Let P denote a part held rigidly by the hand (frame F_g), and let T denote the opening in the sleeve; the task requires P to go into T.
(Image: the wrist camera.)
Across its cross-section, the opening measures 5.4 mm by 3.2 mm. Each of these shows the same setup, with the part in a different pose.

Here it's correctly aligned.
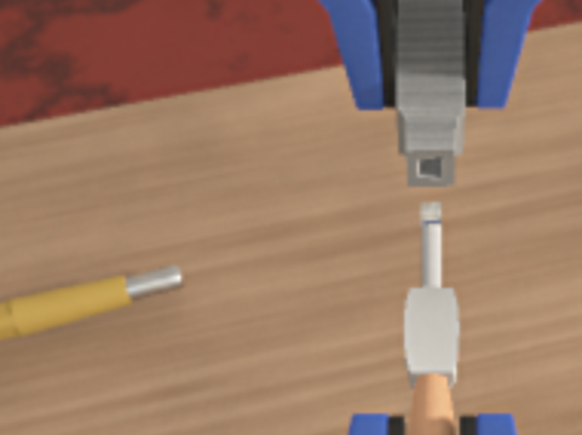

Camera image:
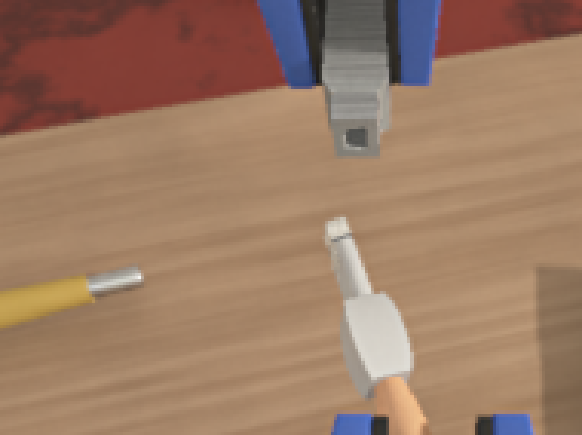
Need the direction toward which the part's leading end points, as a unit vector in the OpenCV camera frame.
[-0.31, -0.84, 0.44]

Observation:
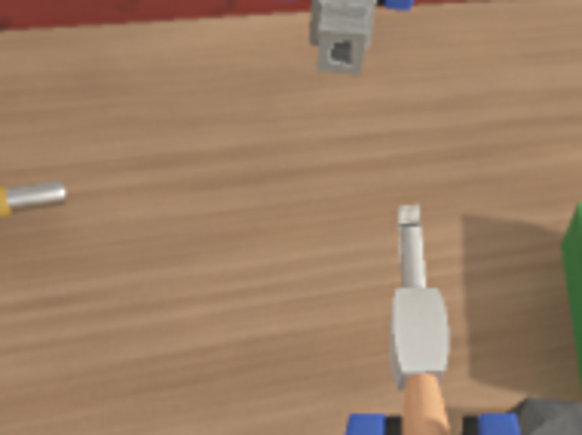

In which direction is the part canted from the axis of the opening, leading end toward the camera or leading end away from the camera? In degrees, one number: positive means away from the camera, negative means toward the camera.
-1

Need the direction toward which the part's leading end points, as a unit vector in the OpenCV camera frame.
[-0.07, -0.90, 0.43]

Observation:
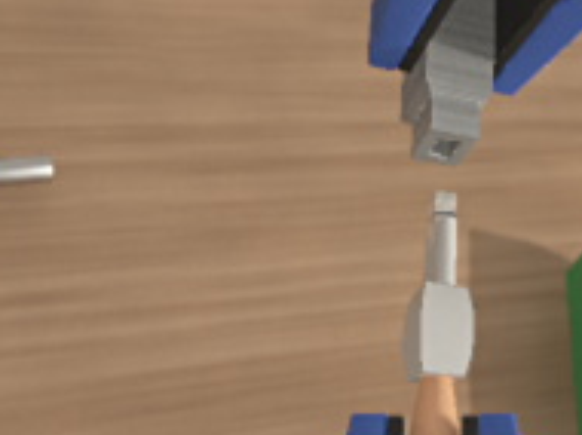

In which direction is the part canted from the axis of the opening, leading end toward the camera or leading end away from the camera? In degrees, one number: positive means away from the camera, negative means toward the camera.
0

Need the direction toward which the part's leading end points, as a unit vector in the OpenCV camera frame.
[0.04, -0.95, 0.32]

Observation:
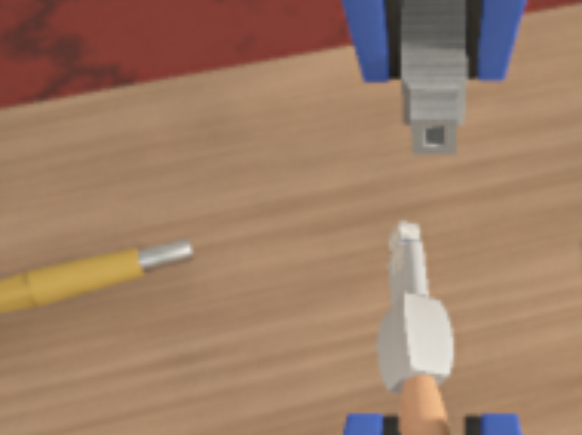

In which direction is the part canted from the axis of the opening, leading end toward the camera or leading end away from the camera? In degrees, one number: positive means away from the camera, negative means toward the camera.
9

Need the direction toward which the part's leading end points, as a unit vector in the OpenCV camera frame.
[-0.09, -0.83, 0.55]

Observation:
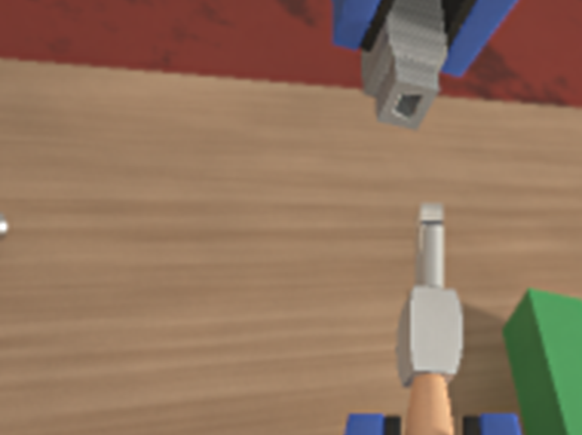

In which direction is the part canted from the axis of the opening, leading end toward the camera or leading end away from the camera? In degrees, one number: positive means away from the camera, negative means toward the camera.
-7

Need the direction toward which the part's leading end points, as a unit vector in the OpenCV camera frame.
[0.01, -0.91, 0.42]

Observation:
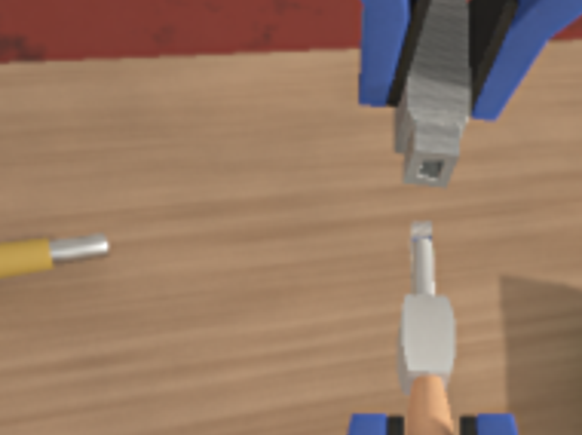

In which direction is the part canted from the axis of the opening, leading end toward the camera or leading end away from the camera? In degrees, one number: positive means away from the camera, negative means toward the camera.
9

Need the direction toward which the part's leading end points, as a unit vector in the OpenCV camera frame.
[-0.03, -0.83, 0.55]

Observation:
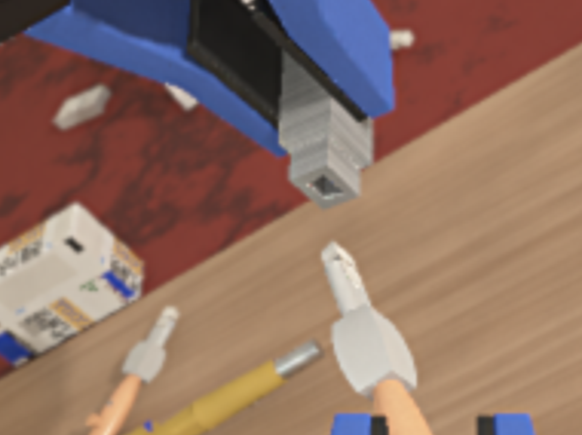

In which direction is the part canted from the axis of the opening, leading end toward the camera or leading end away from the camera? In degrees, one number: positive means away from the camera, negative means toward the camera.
10

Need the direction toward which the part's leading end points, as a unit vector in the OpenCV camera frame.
[-0.32, -0.74, 0.59]
